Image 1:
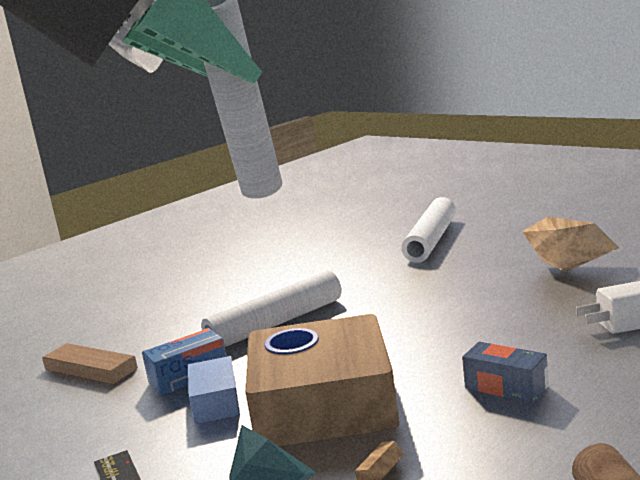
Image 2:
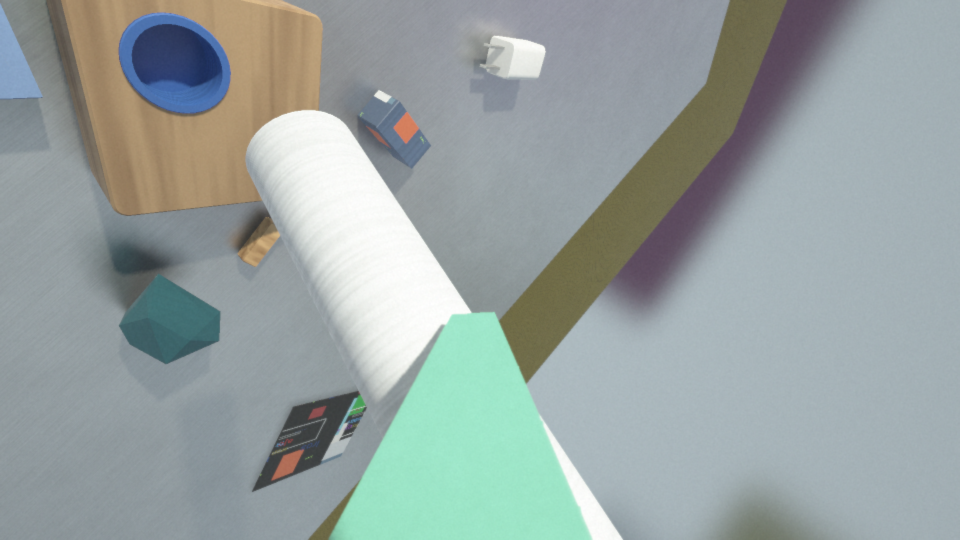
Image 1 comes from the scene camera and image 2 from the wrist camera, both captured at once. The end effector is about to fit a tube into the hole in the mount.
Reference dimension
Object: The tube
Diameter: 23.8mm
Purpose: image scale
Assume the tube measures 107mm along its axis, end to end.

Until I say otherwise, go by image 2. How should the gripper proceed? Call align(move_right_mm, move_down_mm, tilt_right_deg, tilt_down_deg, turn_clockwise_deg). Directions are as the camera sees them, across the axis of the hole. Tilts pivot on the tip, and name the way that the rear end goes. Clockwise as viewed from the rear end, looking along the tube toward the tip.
align(0.8, 5.9, 10, -15, 0)
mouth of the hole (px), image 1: (291, 339)
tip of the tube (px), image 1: (261, 186)
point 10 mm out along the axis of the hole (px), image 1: (288, 324)
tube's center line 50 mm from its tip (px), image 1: (240, 107)
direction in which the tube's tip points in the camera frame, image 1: [0.18, 0.79, 0.59]
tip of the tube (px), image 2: (303, 156)
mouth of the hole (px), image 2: (180, 67)
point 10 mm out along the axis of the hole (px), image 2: (190, 75)
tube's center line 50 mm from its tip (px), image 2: (410, 338)
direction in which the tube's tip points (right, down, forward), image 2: [-0.54, -0.77, 0.34]
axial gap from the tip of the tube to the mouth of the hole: 92.7 mm
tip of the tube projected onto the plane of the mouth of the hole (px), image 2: (167, 49)
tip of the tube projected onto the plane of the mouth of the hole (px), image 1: (286, 336)
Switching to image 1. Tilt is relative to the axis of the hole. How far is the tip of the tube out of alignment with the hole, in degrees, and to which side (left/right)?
5 degrees, right
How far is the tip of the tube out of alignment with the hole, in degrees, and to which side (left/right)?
5 degrees, right
